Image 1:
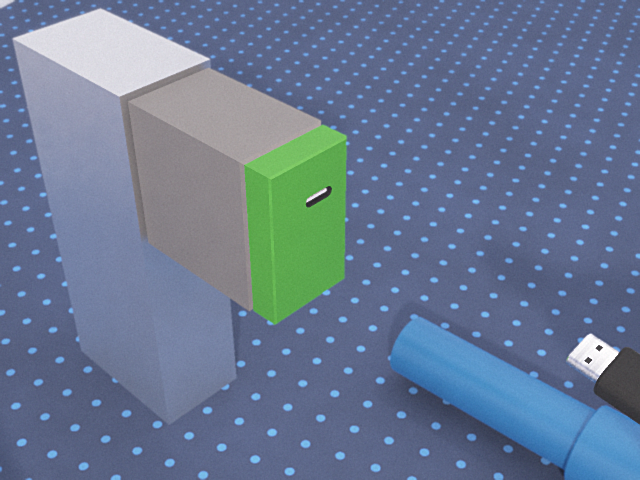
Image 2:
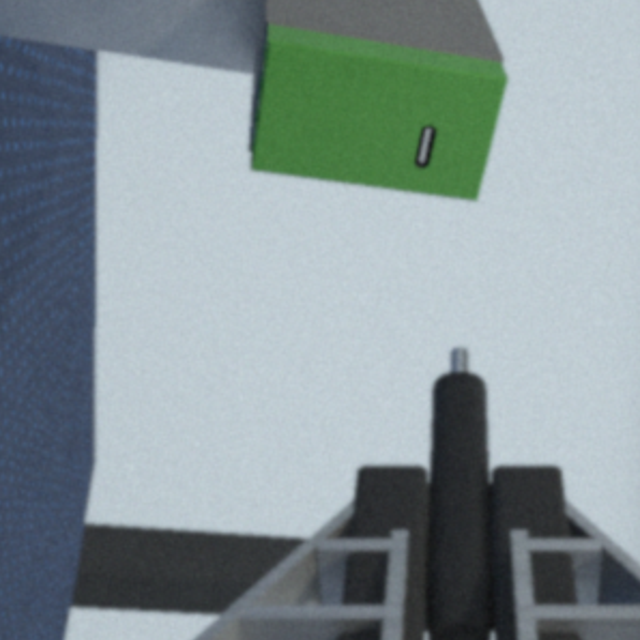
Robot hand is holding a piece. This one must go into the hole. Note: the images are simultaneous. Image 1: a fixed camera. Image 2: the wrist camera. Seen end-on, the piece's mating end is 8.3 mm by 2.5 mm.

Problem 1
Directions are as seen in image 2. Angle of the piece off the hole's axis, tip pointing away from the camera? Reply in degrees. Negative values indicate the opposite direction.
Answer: 3
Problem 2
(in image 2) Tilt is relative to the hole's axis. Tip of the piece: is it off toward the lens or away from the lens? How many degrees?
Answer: Away from the lens, 3°
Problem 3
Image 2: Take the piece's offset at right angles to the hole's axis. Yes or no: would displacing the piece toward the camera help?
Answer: No
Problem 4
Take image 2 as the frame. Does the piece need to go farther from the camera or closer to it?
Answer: Farther from the camera, by 1.2 mm.
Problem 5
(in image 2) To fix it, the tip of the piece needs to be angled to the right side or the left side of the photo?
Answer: It needs to be angled to the left side.
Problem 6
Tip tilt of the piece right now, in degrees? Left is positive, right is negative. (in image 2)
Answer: -7°
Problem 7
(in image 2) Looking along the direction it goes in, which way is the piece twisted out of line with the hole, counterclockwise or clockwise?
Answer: It's twisted 12° counterclockwise out of line.
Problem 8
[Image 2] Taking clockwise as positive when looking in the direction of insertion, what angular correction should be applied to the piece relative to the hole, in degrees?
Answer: 12°
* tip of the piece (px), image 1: (577, 347)
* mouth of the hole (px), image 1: (318, 196)
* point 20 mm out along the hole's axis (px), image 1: (384, 231)
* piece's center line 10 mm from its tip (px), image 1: (623, 378)
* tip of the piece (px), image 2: (459, 372)
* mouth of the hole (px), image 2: (425, 147)
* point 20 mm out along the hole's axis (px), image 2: (437, 198)
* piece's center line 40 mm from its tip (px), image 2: (459, 605)
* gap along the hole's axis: 69.1 mm
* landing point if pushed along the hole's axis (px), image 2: (411, 144)
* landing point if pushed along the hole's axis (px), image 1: (318, 206)
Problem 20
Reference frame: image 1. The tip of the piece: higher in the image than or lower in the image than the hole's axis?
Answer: lower
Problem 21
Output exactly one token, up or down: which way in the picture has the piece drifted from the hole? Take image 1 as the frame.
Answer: down
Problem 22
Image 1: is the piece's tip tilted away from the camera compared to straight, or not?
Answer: no
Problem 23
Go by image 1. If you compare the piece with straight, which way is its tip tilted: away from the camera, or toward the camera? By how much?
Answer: Toward the camera, 5 degrees
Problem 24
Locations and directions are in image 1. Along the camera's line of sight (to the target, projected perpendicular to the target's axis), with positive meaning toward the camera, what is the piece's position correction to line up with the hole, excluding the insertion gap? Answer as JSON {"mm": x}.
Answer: {"mm": 1.8}
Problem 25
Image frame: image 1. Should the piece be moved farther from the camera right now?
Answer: No
